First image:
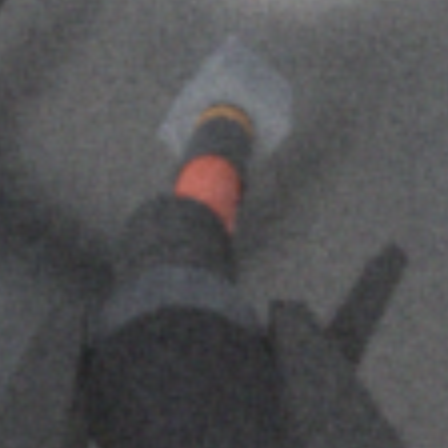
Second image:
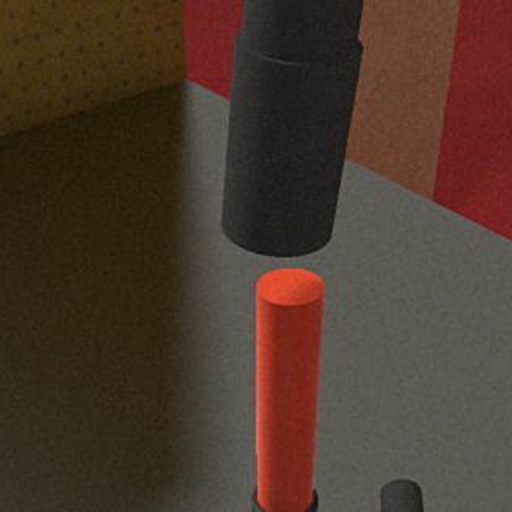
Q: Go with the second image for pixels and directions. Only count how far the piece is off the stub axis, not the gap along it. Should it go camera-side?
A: No.

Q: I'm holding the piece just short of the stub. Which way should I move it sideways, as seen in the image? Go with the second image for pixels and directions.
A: Right.

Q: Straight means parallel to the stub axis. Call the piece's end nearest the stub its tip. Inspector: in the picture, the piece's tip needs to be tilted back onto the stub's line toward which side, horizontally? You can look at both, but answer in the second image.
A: Right

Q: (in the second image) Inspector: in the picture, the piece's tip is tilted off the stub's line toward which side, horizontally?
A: Left

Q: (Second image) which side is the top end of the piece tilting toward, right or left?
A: right
